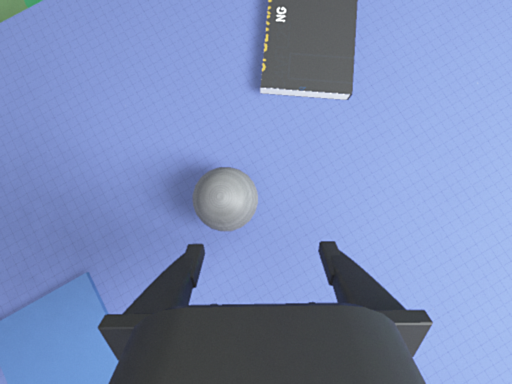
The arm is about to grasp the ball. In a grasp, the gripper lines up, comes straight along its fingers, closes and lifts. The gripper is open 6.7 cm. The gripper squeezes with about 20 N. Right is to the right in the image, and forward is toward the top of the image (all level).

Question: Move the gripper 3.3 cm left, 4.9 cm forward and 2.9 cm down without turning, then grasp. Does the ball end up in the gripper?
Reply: No.
